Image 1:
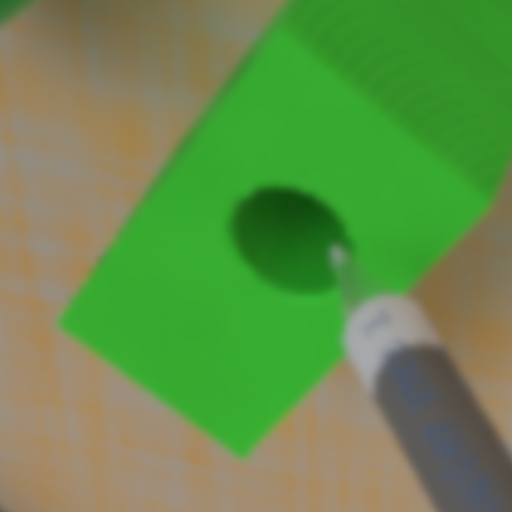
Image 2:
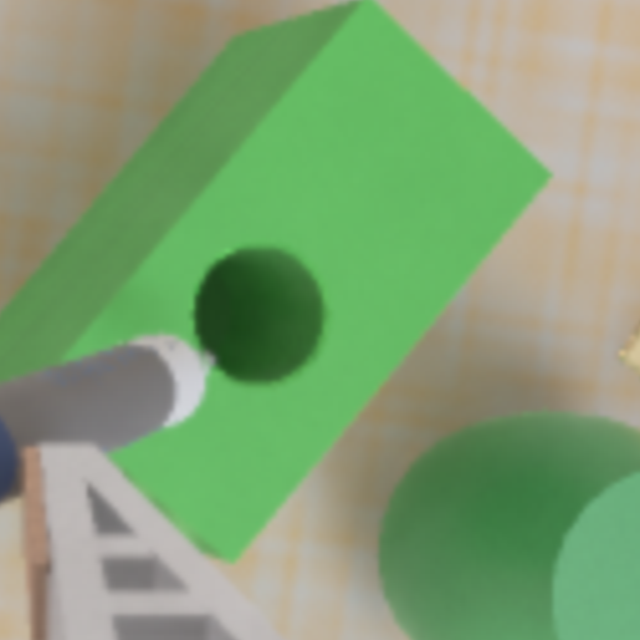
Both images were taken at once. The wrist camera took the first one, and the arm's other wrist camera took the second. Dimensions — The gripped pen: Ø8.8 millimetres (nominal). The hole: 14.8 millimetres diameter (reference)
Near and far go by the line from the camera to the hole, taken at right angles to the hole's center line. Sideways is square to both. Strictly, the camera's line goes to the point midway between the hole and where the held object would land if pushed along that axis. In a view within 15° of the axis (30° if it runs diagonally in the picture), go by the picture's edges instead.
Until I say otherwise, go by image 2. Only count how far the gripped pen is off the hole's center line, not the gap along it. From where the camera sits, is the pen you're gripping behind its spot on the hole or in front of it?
In front

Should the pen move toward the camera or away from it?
away

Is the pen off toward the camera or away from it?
toward

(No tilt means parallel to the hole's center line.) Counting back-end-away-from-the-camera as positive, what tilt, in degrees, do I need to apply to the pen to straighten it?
34 degrees

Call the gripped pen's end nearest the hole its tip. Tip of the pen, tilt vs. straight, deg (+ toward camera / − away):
-34°

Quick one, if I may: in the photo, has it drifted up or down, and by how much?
Down, 5.1 mm

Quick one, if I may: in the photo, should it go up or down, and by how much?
Up, 5.1 mm

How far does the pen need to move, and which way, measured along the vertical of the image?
5.1 mm toward the top

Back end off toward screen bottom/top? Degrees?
Toward screen bottom, 6°

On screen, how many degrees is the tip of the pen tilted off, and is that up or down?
6°, up
